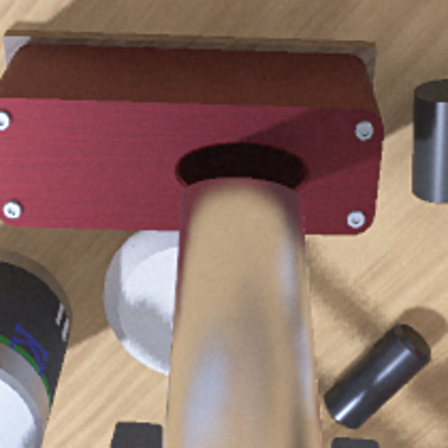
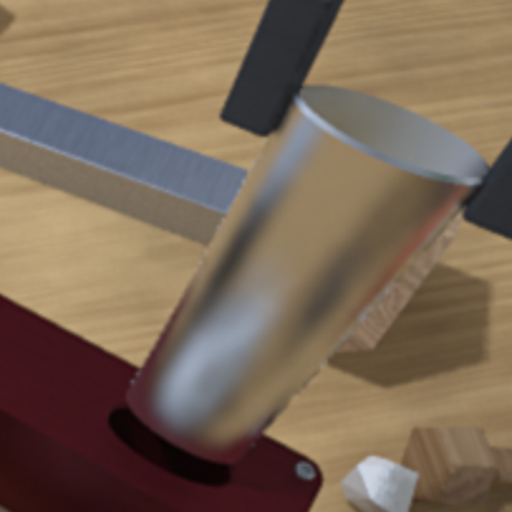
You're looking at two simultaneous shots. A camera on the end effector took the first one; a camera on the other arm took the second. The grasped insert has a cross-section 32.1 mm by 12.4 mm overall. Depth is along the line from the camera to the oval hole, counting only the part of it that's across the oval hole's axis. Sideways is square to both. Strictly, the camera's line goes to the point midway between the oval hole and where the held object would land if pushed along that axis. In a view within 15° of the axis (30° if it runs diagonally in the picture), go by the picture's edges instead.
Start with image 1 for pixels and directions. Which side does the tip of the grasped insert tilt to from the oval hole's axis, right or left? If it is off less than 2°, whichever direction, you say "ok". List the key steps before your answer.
Tip at (242, 197)
50 mm back along its center line: (242, 310)
If it were straight, that would be at (241, 288)
The difference has a component of 1.8 px right
At about 4.35 px/mm, that's 1.8 / 4.35 = 0.4 mm
Its back end leans asin(0.4 / 50) = 0° that way
Answer: ok

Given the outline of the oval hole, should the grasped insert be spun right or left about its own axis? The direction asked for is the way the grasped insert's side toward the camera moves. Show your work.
Across its tip, its midline runs from (186, 194) to (297, 200)
Matched to the oval hole, that would run from (186, 196) to (297, 199)
So it's rolled about 2° right
Answer: Left

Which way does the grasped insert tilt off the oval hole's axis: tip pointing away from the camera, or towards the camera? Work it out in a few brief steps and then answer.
If it were straight, the grasped insert would be seen about 24° from end-on
It's seen about 30° from end-on
Its back end leans 30 - 24 = 6° away from the camera, so its tip points towards the camera
Answer: Towards

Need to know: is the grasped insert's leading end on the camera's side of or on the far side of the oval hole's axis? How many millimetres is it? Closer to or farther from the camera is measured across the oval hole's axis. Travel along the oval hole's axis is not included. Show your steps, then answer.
Image 1: tip at (242, 197), oval hole at (242, 173)
Image 2: tip at (182, 426), oval hole at (169, 444)
Let g be the gap along the axis, d the offset away from image 1's camera, and s the offset to the right in image 1
s ≈ 0.0 mm
In image 1 it looks 6.2 mm out along the axis: 0.38 g + 0.93 d = 6.2
In image 2 it looks 5.6 mm out along the axis: 0.6 g - 0.8 d + 0.04 s = 5.6
Solving: g = 11.8 mm, d = 1.8 mm
Answer: 1.8 mm to the far side

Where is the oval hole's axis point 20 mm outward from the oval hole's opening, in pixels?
(242, 203)

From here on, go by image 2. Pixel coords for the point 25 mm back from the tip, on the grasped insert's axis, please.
(213, 381)

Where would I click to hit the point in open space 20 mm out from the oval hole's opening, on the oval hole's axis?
(196, 404)

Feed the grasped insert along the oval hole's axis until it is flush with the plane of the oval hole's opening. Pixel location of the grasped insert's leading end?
(166, 448)

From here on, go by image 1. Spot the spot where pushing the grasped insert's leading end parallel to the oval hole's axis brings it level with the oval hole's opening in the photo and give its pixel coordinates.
(242, 179)

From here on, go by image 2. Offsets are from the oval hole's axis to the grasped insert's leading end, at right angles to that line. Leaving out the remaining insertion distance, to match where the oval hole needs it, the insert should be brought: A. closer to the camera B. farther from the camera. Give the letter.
B

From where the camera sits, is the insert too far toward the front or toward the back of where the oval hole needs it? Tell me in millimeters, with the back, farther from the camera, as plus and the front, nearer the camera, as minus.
-1.9 mm
